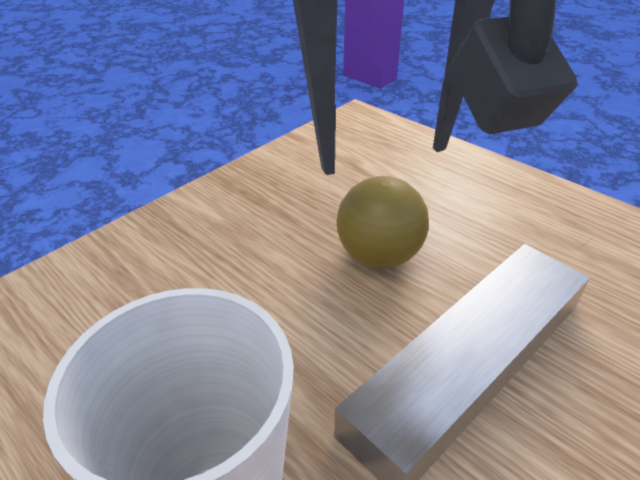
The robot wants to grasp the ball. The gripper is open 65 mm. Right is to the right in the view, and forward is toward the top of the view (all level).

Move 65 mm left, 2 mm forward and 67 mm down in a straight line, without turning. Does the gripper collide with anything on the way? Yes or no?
Yes
